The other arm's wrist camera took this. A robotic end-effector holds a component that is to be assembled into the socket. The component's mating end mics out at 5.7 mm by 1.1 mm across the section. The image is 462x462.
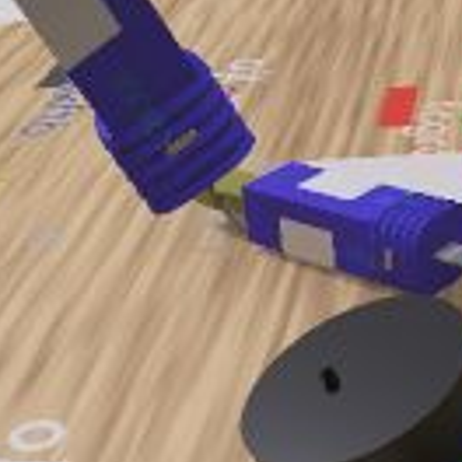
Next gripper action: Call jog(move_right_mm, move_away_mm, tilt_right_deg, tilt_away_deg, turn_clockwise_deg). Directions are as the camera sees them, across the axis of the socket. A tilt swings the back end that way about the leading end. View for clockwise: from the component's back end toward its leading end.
jog(0.0, 3.6, 3, 1, 5)
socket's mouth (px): (330, 380)
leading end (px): (236, 224)
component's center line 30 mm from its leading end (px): (95, 19)
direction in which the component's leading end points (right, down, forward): [0.55, 0.64, 0.54]
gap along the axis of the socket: 29 mm
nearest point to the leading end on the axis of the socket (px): (230, 214)
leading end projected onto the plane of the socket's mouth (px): (337, 392)
